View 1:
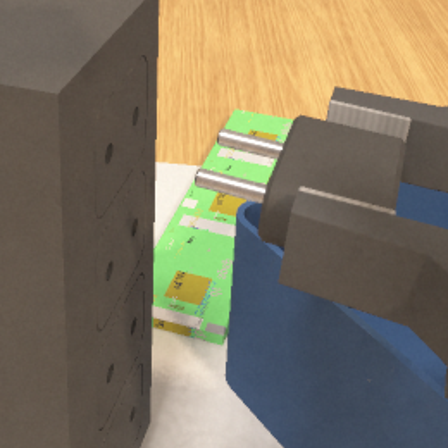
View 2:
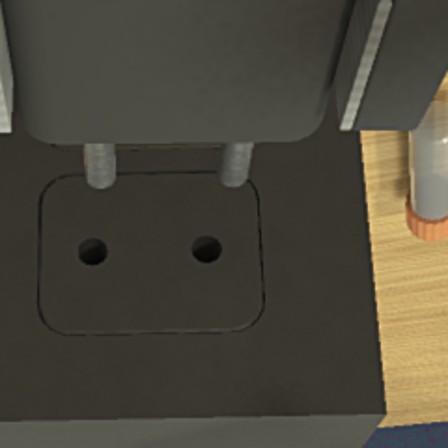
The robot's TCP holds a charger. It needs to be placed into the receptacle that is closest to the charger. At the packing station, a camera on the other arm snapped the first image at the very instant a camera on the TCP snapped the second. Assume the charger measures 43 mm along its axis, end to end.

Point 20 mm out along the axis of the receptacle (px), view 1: x=201, y=148
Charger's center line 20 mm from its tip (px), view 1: x=291, y=176
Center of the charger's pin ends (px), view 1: x=208, y=155
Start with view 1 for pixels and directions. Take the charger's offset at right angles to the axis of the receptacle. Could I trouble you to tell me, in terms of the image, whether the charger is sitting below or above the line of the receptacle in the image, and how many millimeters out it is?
Below, 1.4 mm
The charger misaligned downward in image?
Yes
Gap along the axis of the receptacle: 22.2 mm
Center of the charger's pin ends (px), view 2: x=166, y=177
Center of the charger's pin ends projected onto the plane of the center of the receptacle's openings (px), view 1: x=119, y=139
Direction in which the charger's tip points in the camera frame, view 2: [0.00, 0.34, 0.94]
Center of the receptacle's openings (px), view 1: x=122, y=134
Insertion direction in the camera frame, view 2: [0.02, 0.28, 0.96]
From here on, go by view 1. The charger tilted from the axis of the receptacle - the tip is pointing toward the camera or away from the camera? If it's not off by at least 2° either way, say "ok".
ok
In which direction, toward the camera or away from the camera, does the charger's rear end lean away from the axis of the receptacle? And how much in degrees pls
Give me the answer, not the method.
1° away
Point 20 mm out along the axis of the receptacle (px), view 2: x=149, y=186
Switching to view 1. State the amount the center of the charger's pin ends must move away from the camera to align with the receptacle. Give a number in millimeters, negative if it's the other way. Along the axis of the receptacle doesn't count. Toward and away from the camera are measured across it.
2.1
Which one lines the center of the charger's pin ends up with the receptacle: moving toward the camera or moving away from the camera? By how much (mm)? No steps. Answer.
2.1 mm away
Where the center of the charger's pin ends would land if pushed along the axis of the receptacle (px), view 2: x=164, y=250
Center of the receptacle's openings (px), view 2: x=149, y=250
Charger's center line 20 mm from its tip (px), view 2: x=171, y=80
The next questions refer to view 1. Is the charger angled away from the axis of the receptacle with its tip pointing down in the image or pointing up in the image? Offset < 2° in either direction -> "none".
Up
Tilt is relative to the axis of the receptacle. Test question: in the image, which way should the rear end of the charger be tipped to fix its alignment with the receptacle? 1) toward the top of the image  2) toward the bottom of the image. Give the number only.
1
